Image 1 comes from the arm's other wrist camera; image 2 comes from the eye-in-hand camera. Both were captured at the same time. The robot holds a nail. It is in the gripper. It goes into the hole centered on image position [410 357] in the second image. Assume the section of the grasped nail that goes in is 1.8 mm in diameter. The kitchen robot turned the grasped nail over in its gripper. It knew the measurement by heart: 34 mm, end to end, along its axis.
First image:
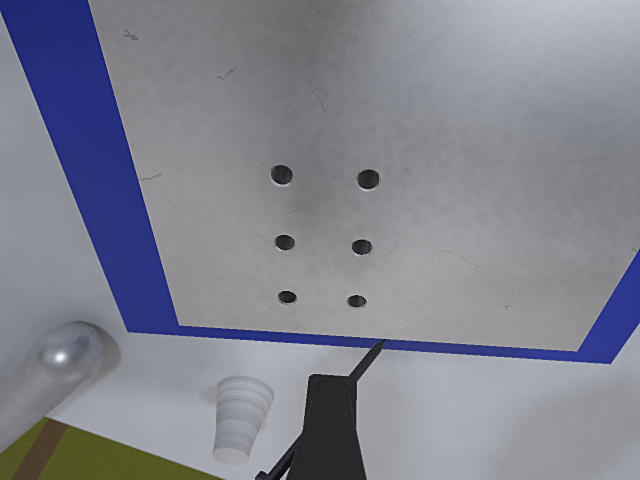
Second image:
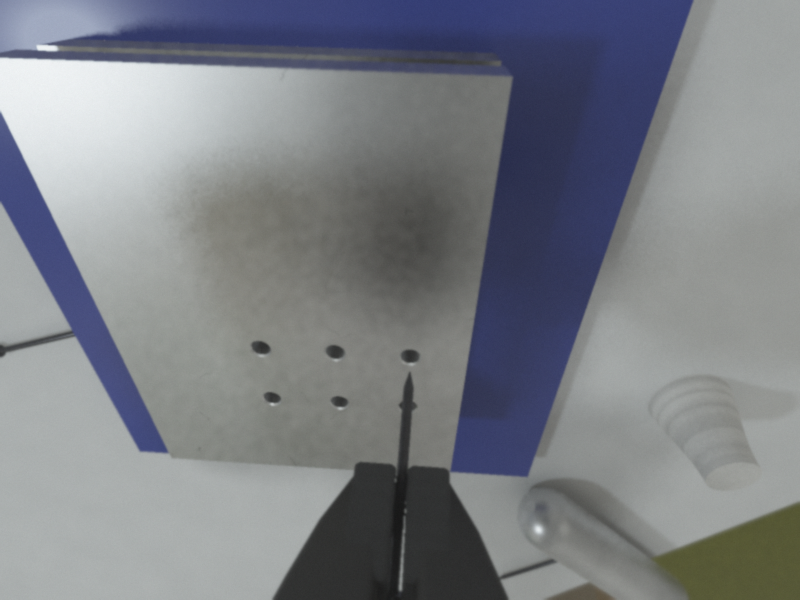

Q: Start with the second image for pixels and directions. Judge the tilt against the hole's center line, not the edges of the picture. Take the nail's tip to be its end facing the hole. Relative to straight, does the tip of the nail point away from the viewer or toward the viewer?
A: toward
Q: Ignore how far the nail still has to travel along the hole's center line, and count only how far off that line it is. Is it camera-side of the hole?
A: Yes.
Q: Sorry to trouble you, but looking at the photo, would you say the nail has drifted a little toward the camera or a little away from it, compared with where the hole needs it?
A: toward
